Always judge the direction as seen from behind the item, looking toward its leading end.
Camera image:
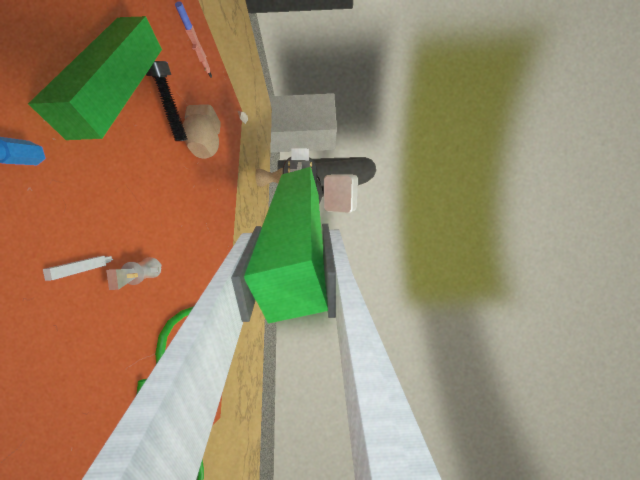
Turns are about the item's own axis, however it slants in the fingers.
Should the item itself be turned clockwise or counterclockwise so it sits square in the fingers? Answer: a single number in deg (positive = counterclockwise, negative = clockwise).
-12.8
